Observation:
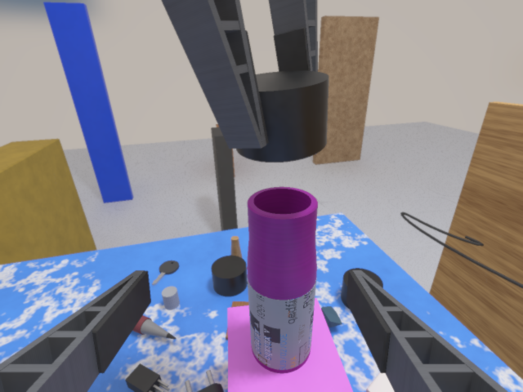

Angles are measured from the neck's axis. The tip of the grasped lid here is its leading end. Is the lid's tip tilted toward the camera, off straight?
No.
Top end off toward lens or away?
toward
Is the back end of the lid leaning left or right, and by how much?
Left, 3.5°
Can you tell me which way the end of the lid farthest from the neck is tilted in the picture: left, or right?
Left
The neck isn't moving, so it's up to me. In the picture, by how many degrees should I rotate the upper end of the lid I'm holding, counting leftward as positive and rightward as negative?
-3.5°
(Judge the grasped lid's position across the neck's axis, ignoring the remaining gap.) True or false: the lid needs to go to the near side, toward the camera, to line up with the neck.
False
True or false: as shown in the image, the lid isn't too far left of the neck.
False
